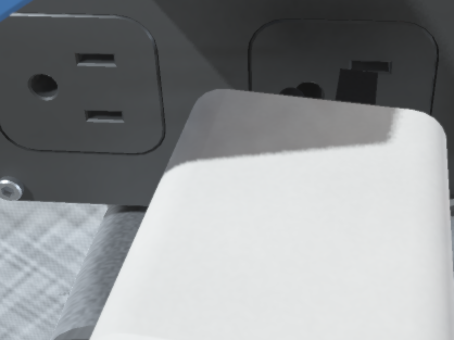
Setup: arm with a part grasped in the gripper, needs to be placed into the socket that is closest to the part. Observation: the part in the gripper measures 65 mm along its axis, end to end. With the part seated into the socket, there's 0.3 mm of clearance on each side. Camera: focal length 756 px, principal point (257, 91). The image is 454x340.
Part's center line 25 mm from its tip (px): (308, 194)
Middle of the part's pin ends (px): (325, 101)
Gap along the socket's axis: 7.7 mm
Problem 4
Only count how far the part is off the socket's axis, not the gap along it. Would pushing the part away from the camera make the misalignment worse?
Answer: No
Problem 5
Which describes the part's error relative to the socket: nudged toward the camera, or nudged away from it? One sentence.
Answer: It's nudged toward the camera.
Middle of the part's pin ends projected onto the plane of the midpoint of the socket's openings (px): (326, 77)
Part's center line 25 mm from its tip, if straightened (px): (324, 195)
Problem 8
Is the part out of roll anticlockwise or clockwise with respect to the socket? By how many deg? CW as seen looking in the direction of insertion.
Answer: Clockwise, 2 deg
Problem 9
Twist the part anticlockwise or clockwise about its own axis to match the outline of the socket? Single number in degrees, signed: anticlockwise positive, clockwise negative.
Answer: 2
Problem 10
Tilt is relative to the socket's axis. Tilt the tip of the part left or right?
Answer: Left
